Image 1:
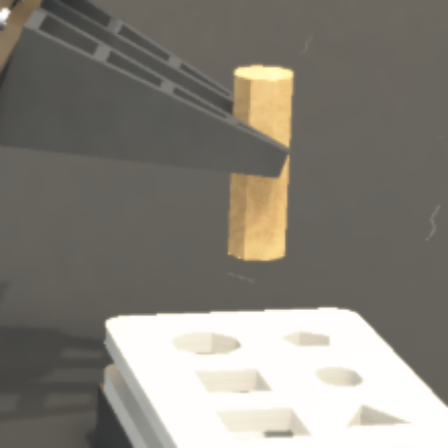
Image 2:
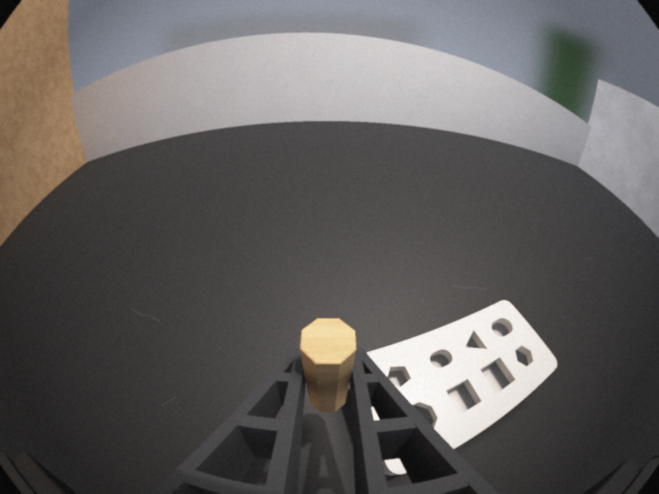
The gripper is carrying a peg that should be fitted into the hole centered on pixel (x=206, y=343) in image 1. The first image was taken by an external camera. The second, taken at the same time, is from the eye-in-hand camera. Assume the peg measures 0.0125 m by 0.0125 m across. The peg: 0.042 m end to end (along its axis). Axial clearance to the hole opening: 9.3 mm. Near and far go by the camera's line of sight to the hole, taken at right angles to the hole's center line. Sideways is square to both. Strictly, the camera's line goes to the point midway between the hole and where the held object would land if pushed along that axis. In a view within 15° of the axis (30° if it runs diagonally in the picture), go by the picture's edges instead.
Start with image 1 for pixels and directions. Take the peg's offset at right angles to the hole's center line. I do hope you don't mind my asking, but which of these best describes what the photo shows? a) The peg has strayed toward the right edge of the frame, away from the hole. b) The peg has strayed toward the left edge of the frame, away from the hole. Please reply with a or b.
a

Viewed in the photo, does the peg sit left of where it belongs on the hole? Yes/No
No

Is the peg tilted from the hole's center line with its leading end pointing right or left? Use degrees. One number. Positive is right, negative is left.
0

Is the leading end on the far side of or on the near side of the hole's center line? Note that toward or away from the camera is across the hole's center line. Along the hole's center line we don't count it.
Far side

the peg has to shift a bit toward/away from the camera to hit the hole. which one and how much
toward, 36.5 mm

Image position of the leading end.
(256, 253)

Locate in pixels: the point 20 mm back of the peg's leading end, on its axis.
(259, 166)

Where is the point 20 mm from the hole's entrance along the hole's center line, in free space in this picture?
(209, 252)

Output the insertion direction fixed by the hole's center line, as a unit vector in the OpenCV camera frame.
[-0.01, 0.97, 0.26]

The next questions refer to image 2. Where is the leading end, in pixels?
(327, 396)

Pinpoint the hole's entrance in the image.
(420, 418)

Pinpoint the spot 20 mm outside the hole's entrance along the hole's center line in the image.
(438, 403)

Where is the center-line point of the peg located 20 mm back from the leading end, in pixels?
(327, 376)

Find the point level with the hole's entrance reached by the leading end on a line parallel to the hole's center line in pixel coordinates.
(327, 404)

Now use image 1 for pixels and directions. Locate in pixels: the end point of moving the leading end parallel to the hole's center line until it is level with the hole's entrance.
(254, 292)
